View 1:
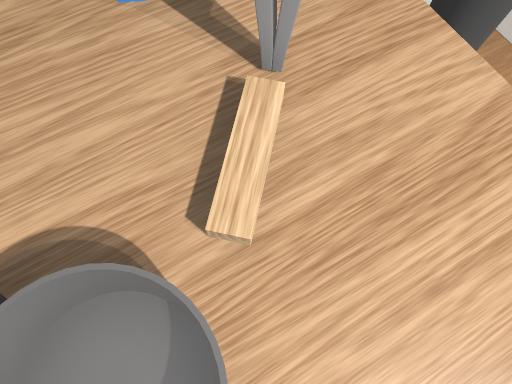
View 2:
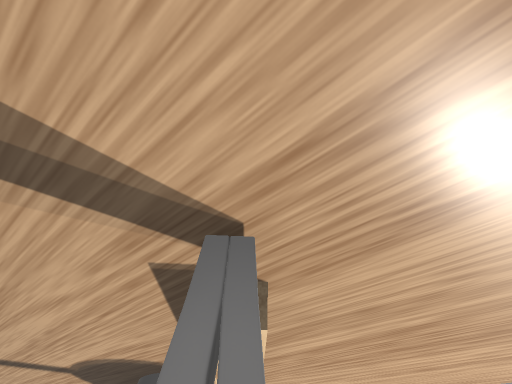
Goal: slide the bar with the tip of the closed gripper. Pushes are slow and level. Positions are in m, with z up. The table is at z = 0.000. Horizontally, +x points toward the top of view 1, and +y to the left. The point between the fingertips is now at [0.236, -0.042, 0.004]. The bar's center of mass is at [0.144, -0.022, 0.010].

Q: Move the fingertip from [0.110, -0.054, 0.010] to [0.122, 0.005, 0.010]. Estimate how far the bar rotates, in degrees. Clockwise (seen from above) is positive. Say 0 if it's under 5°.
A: 39
